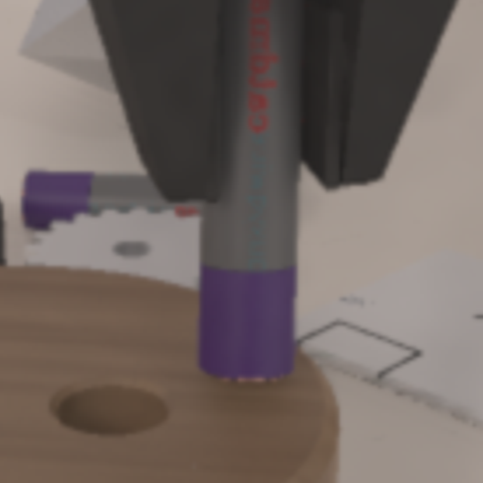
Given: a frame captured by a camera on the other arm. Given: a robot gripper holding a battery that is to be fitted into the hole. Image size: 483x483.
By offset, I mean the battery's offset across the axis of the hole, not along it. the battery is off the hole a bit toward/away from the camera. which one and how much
away, 4.7 mm
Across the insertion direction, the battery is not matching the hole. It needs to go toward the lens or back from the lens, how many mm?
Toward the lens, 4.7 mm.
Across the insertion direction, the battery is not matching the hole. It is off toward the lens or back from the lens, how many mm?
Back from the lens, 4.7 mm.
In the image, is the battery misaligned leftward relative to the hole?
No
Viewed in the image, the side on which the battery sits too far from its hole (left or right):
Right
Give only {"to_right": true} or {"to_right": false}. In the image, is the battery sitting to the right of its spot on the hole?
{"to_right": true}
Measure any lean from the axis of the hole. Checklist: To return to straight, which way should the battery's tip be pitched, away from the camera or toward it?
The tip should be pitched 13° away from the camera.
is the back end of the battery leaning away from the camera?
yes
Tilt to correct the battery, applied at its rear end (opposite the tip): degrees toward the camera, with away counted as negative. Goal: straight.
13°
